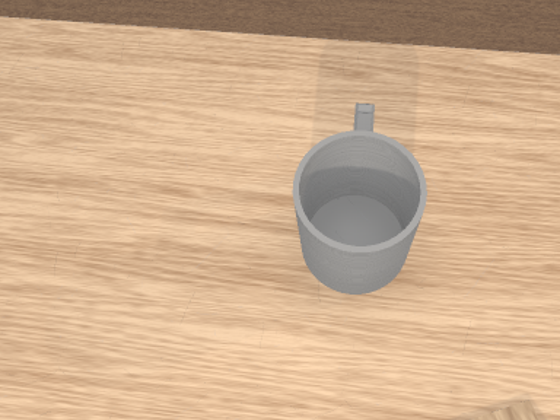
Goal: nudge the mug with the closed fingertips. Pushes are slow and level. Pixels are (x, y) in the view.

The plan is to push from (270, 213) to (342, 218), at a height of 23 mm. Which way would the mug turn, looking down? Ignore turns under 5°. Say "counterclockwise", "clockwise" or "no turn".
no turn
